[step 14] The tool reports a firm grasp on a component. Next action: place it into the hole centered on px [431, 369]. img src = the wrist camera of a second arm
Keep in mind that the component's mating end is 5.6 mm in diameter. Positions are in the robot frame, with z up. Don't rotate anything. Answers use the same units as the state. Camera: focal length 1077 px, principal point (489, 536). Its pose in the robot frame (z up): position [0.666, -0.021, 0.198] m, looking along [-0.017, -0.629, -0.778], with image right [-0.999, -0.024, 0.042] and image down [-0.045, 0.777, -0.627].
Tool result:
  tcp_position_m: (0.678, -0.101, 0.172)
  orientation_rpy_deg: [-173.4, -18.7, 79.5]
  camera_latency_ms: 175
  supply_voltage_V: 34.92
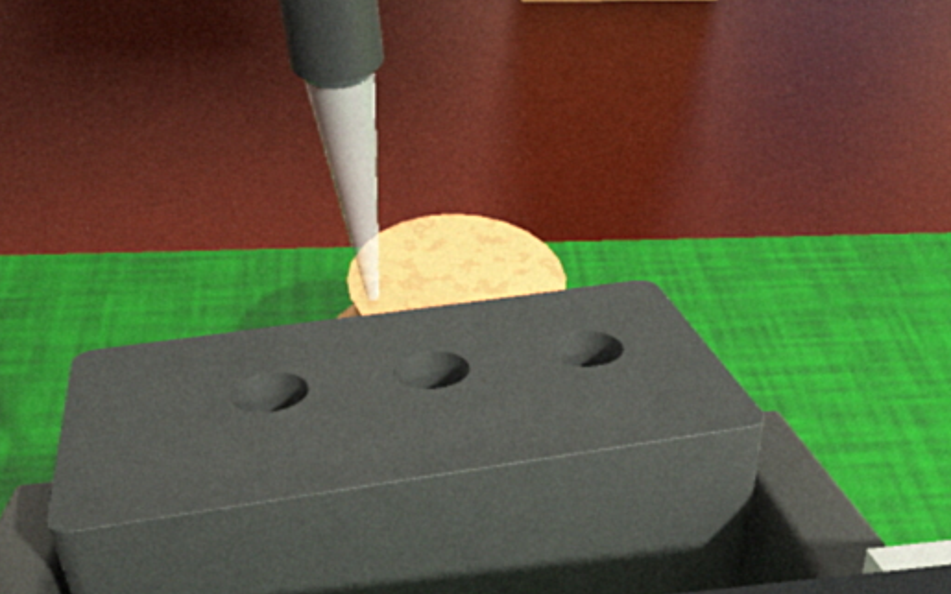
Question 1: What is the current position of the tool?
(0.678, -0.101, 0.172)
